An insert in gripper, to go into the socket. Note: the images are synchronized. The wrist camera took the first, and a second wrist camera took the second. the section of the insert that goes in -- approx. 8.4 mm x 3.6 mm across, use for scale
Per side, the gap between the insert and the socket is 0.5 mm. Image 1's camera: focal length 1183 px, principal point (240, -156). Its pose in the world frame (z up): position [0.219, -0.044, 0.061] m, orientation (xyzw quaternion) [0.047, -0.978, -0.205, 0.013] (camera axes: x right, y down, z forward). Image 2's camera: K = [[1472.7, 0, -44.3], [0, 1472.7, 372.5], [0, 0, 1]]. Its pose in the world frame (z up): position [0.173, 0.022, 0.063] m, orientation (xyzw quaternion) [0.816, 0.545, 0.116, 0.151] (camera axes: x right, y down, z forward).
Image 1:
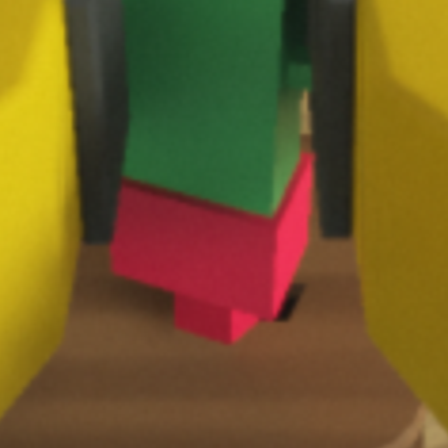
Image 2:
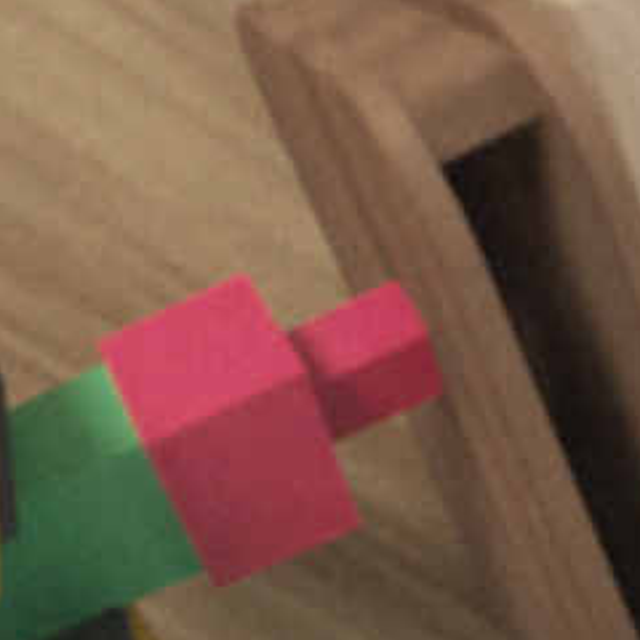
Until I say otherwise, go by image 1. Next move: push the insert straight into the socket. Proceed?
Not yet. Twist the insert 20° counterclockwise, as seen from its tail end. Shift the insert 0.42 cm right and 0.29 cm away from the camera. Then slide it straight in.
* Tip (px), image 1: (209, 322)
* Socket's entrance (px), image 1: (255, 301)
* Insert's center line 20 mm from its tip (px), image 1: (213, 145)
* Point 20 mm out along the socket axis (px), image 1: (256, 123)
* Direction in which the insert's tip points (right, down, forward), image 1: [-0.03, 0.90, 0.43]
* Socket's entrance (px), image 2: (390, 267)
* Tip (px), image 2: (423, 344)
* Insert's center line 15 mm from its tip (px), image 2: (195, 450)
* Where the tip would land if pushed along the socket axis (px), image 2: (430, 341)
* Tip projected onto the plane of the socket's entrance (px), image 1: (209, 326)
